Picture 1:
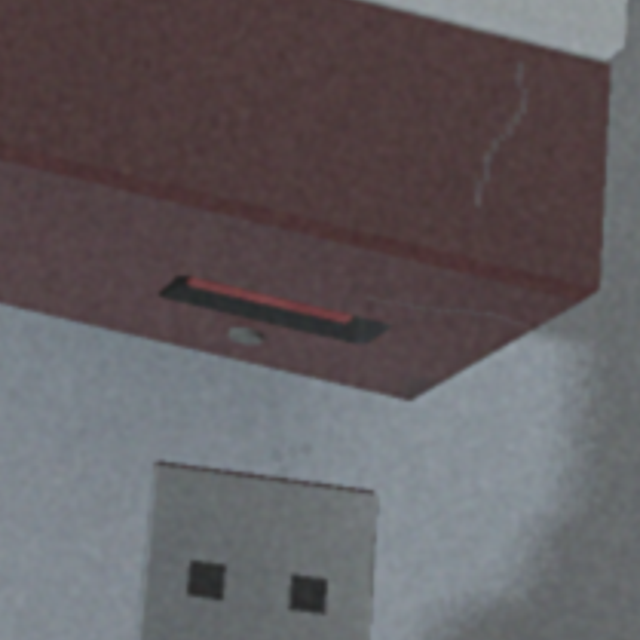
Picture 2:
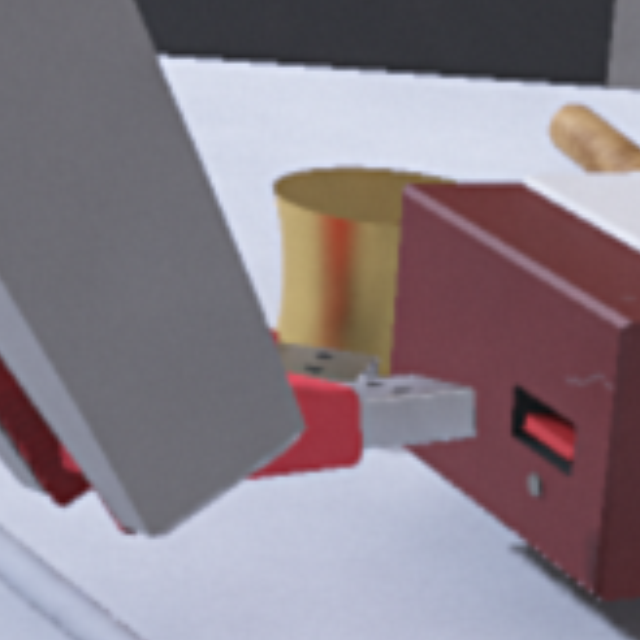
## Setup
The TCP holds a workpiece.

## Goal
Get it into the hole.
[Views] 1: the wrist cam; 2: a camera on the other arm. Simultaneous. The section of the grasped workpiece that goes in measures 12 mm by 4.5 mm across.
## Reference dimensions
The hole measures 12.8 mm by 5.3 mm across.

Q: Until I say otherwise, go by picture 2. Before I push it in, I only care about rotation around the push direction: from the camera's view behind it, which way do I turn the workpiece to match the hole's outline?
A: Clockwise
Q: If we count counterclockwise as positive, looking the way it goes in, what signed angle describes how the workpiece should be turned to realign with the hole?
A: -12°
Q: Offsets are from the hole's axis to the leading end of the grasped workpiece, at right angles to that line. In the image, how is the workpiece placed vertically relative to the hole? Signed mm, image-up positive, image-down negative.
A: +2.8 mm
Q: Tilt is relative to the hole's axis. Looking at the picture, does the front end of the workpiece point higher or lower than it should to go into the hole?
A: higher
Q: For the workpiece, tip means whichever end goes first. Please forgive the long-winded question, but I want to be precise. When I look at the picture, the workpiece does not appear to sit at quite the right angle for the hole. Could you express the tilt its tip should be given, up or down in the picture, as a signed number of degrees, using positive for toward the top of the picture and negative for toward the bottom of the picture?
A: -3°
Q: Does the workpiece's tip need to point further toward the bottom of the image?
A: Yes
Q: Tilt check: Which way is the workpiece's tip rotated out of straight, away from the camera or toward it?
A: The tip is rotated 2° away from the camera.
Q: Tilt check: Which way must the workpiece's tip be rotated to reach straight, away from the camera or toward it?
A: The tip must be rotated 2° toward the camera.
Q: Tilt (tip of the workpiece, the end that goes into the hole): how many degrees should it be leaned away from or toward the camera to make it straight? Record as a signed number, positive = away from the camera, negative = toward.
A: -2°
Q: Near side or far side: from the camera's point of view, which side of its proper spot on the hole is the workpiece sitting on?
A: Near side
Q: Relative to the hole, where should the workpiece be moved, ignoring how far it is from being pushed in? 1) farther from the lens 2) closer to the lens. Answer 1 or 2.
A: 1
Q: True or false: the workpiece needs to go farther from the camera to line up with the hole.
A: True
